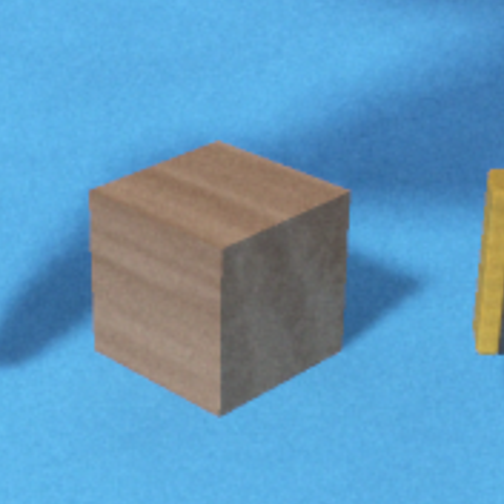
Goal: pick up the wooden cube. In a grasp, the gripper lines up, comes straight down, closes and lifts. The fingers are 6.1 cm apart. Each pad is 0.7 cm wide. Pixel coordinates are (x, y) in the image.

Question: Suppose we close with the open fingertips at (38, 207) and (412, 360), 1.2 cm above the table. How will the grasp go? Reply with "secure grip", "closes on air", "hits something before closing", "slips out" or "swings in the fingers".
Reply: secure grip
